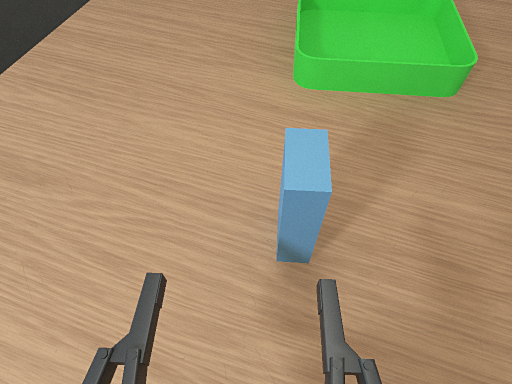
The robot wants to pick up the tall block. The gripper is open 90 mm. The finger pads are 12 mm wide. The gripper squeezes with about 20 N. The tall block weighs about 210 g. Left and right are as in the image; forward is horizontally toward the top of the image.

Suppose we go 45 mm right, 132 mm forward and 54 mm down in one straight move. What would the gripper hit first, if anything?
Nothing
